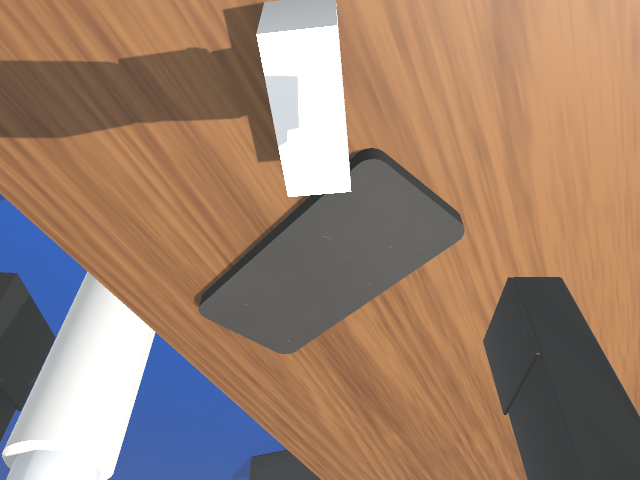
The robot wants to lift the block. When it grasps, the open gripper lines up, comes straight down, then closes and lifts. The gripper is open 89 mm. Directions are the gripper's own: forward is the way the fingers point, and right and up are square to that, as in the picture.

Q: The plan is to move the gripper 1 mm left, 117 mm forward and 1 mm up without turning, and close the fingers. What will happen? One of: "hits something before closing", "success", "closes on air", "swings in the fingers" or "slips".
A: success

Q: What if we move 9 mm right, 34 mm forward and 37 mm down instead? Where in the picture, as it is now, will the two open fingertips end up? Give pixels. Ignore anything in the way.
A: (163, 296) and (465, 299)

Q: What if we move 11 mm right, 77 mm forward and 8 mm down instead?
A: (181, 134) and (460, 137)
